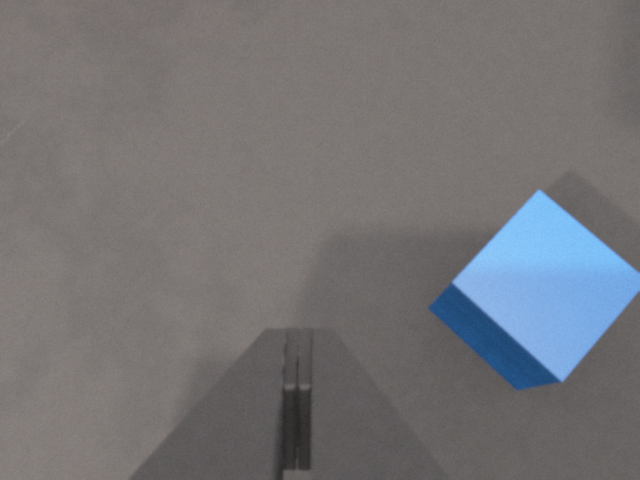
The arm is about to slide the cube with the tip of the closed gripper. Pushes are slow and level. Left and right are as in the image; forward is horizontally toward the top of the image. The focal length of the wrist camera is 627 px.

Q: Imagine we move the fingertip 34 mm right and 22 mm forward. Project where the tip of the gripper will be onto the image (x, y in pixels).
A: (489, 240)

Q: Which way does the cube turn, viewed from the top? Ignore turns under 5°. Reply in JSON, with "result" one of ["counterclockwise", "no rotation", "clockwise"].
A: {"result": "clockwise"}
